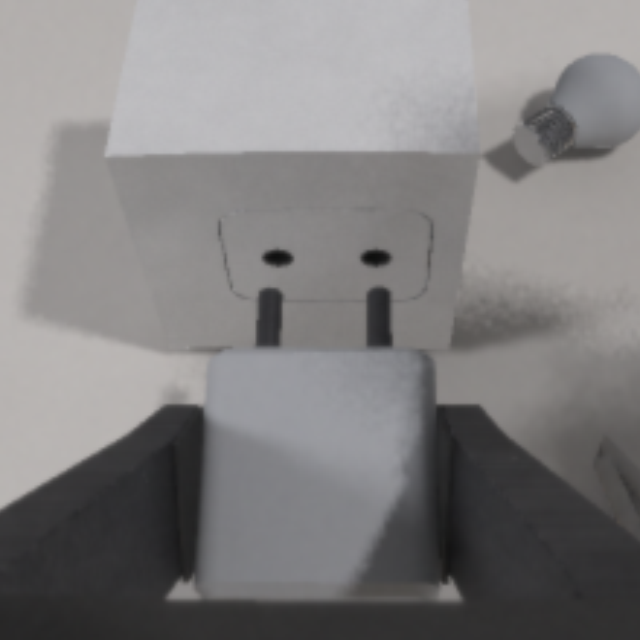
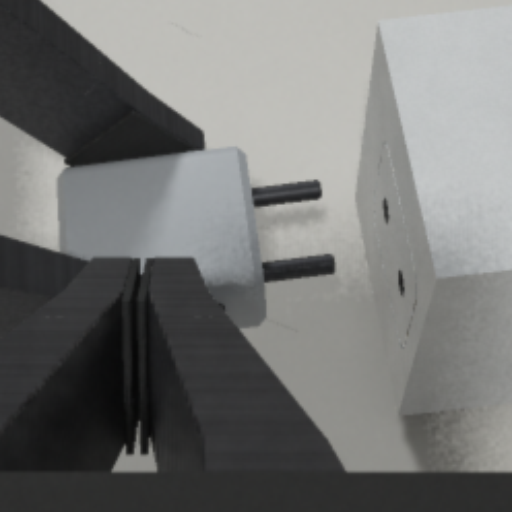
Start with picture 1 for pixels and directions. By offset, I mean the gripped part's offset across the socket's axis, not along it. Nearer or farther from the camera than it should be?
nearer
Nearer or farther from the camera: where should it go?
farther
